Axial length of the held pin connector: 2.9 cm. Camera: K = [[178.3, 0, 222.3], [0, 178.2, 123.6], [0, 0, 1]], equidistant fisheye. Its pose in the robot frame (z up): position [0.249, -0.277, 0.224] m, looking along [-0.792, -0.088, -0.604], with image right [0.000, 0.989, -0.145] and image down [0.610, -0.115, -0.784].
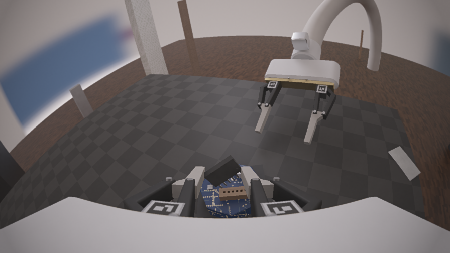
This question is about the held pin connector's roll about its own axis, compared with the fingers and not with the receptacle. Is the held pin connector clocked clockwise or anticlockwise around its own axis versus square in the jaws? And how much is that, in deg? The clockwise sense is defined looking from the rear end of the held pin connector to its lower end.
anticlockwise, 19.1 degrees
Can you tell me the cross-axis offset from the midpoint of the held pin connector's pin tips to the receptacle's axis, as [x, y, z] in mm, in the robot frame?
[-6.3, -0.1, 0.0]
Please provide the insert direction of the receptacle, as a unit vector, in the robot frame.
[0.00, 0.00, -1.00]
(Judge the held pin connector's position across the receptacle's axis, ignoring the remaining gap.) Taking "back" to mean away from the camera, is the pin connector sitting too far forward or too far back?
too far forward
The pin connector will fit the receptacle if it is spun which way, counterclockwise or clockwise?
clockwise
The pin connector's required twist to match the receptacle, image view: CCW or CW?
CW
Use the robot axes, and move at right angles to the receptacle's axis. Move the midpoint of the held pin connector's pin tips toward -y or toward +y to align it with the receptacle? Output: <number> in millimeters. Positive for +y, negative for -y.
-0.1
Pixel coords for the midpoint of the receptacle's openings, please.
[234, 191]
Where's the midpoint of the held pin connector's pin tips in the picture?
[232, 181]
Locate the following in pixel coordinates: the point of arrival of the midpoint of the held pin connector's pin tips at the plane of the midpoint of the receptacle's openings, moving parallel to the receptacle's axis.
[235, 195]
